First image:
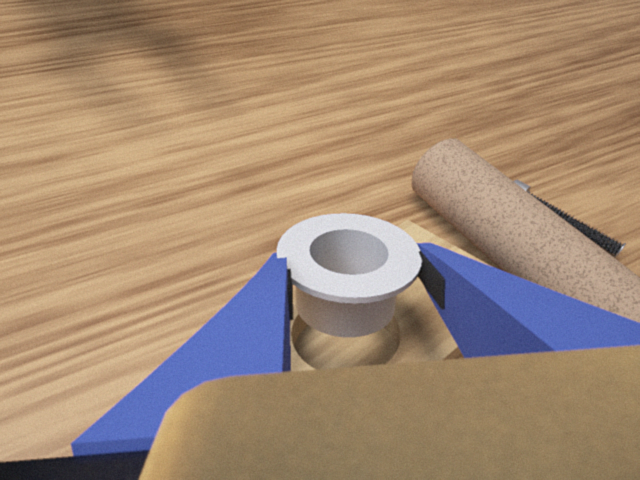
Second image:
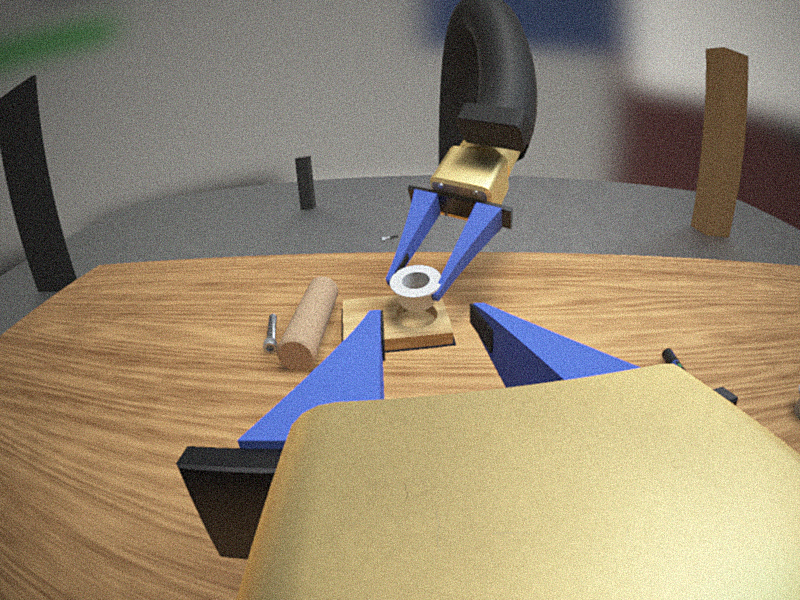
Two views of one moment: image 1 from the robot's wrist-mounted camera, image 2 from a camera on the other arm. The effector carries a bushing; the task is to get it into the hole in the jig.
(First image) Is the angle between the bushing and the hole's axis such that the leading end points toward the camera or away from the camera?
Toward

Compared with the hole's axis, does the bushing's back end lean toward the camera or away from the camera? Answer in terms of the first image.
Away

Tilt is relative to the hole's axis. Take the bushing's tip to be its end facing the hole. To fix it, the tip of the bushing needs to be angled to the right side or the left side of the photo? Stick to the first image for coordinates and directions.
It needs to be angled to the right side.

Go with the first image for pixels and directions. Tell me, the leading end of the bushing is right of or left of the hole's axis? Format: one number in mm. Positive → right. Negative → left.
-0.2
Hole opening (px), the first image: (345, 331)
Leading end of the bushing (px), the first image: (345, 302)
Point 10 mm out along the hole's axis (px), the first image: (345, 309)
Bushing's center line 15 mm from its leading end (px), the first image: (348, 262)
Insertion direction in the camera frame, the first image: [0.03, 0.79, 0.61]
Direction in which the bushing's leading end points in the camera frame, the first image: [-0.03, 0.83, 0.55]
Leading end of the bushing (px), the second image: (417, 298)
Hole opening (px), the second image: (416, 313)
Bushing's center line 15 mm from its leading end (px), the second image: (416, 284)
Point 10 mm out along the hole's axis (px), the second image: (416, 304)
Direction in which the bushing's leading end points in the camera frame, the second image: [0.11, 0.76, 0.64]
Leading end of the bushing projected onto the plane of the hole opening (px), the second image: (417, 312)
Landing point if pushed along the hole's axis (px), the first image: (344, 334)
